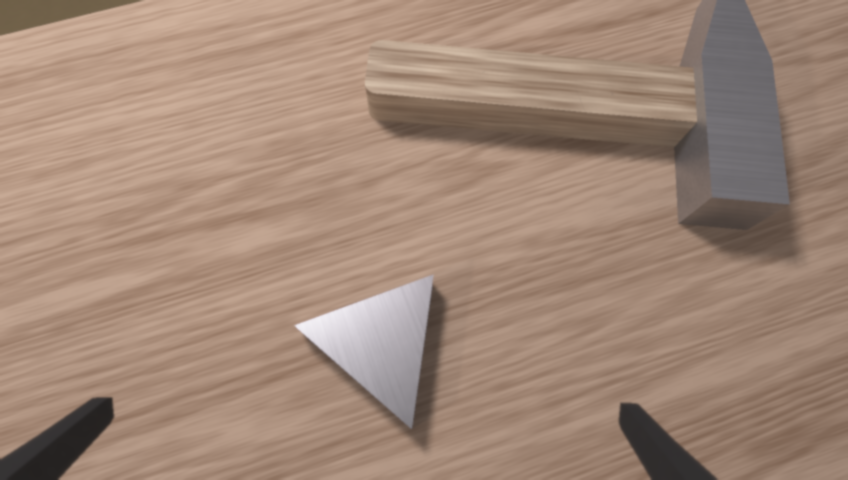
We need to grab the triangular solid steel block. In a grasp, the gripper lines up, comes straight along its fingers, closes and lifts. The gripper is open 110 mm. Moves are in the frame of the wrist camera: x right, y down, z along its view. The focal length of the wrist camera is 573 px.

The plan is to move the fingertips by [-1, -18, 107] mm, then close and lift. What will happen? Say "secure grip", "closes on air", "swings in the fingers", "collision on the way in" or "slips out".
closes on air
